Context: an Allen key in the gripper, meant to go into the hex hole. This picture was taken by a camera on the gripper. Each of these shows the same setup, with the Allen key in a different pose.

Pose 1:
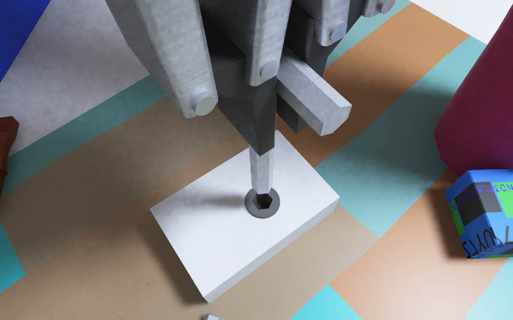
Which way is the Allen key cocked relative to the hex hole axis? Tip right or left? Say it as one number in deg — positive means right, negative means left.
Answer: 0
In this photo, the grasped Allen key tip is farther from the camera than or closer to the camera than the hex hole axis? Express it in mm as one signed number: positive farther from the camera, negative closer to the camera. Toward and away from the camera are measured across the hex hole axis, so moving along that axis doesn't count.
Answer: 0.0
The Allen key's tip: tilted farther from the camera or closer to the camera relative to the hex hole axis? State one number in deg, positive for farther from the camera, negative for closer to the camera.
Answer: 0

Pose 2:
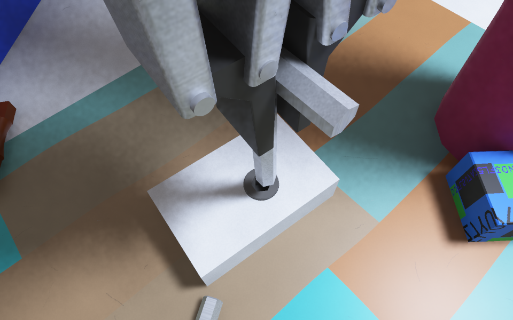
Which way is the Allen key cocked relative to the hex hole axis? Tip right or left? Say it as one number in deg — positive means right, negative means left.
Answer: 2
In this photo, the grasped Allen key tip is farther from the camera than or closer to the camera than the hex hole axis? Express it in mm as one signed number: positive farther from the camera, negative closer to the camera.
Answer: -2.8
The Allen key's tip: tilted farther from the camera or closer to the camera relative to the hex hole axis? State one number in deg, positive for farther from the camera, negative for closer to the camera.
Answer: 4

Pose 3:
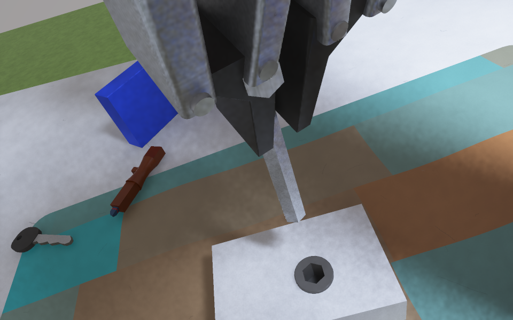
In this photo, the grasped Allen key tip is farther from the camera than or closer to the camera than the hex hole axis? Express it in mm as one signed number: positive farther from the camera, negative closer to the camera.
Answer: 12.7
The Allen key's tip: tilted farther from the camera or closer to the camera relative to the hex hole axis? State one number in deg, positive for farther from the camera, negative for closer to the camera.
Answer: -2

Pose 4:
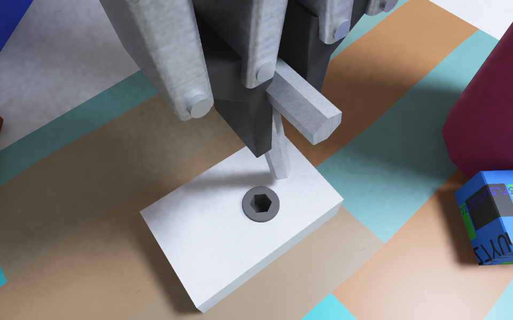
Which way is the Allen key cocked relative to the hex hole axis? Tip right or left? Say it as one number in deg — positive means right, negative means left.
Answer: 8
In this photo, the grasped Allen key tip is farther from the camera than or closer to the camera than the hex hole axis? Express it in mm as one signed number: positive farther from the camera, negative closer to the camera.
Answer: 13.2
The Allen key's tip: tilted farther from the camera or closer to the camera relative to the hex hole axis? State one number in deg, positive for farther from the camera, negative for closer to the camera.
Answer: 7

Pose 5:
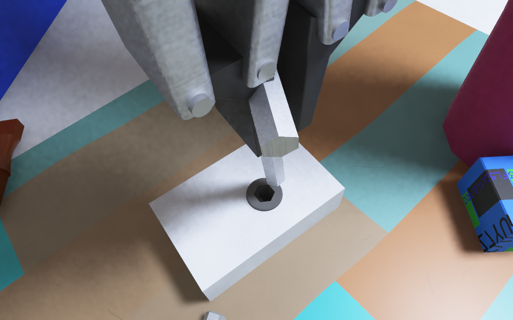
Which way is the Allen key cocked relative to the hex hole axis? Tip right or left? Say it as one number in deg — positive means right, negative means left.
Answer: 4
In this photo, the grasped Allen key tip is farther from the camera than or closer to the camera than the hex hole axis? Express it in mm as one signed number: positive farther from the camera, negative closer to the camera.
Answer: 2.3
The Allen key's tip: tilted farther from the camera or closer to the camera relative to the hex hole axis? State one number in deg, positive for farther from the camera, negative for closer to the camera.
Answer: 7

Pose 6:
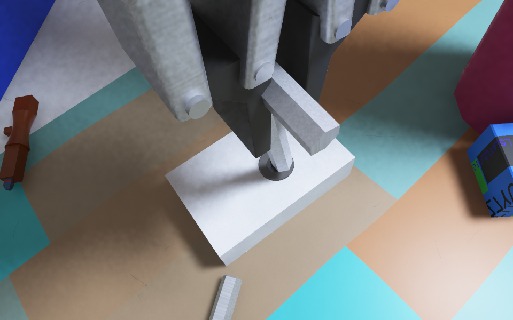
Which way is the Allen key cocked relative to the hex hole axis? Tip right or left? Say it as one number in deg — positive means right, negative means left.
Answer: 5
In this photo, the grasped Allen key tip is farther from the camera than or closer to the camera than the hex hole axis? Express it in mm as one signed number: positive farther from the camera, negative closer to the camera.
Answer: -4.3
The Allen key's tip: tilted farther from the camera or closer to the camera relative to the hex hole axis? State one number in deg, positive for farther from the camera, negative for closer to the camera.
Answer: 9

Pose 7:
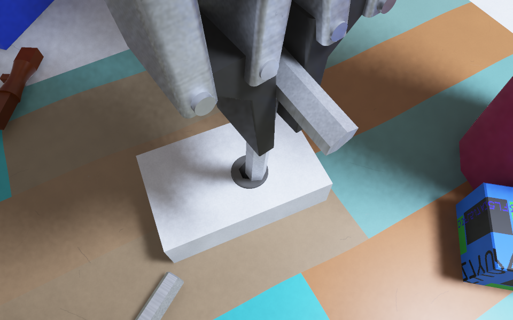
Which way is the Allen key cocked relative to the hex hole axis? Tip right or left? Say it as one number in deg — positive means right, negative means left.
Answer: -3
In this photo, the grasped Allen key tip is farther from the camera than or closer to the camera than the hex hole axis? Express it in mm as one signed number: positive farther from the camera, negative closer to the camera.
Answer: -1.9
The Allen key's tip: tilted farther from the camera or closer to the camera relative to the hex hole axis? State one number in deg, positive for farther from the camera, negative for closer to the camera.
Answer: 7

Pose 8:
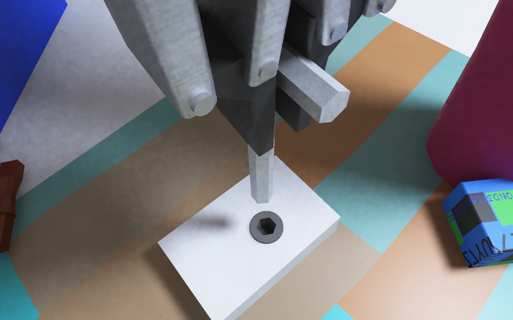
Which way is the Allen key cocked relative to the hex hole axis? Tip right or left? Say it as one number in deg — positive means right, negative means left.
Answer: -2
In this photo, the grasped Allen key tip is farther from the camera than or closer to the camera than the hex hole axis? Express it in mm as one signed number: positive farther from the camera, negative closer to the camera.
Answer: 3.1
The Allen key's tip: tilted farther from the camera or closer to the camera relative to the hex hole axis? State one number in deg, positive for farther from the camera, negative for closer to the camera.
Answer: -3
